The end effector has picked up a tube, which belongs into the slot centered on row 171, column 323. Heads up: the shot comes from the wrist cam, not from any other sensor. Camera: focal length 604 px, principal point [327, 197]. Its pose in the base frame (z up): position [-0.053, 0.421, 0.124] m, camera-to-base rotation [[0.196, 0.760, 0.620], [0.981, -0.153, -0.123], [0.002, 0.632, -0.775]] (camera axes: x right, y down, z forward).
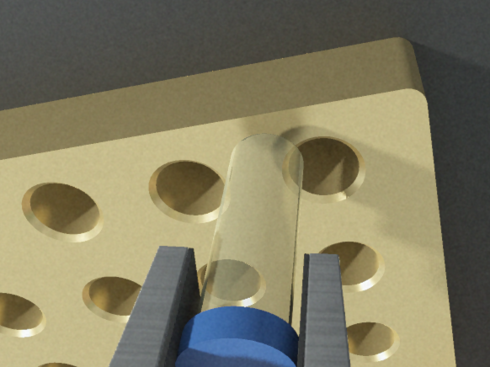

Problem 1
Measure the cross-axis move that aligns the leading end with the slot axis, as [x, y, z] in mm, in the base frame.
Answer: [10.9, 10.4, 0.0]
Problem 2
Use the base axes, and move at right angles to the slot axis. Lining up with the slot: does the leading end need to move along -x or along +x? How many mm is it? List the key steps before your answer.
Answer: Move right ≈ 13.0 mm, along [0.28, 0.96, 0.00]
Move farther from the camera ≈ 7.6 mm, along [0.96, -0.28, 0.00]
x: 13.0 × 0.28 + 7.6 × 0.96 = 10.9 mm
So: +x, 10.9 mm
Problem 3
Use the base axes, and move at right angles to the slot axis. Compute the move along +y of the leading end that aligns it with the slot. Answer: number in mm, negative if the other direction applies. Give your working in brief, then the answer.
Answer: Move right ≈ 13.0 mm, along [0.28, 0.96, 0.00]
Move farther from the camera ≈ 7.6 mm, along [0.96, -0.28, 0.00]
y: 13.0 × 0.96 + 7.6 × -0.28 = 10.4 mm
So: 10.4
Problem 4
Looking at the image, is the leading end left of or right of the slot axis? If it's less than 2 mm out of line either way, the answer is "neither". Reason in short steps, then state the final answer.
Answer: Leading end at [267, 160], slot at [323, 171]
Gap along the axis ≈ 7.5 mm
Pushed straight in, it lands at [270, 141]
Its miss has a component of 55.4 px left
Scale that way ≈ 4.27 px/mm
Offset = 55.4 / 4.27 = 13.0 mm
So: Left
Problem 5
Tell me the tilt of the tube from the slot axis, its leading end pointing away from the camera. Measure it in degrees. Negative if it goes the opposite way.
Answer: -3
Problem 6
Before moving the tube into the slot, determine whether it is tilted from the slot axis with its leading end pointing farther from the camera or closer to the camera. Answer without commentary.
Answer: Closer
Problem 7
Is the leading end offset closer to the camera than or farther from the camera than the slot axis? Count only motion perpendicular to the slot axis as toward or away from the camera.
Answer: Closer
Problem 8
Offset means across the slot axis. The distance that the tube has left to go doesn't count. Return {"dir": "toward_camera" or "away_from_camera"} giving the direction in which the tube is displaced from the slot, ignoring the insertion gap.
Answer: {"dir": "toward_camera"}
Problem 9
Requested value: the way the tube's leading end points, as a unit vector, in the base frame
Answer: [-0.05, 0.03, -1.00]
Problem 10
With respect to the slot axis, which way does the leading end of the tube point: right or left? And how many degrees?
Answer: Right, 1°
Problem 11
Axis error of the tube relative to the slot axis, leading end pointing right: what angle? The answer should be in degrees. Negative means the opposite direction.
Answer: 1
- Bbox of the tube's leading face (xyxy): [235, 133, 299, 184]
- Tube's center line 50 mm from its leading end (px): [239, 356]
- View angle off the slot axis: 37°
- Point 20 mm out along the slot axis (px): [323, 227]
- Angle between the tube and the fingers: 0°
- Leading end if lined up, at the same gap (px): [323, 190]
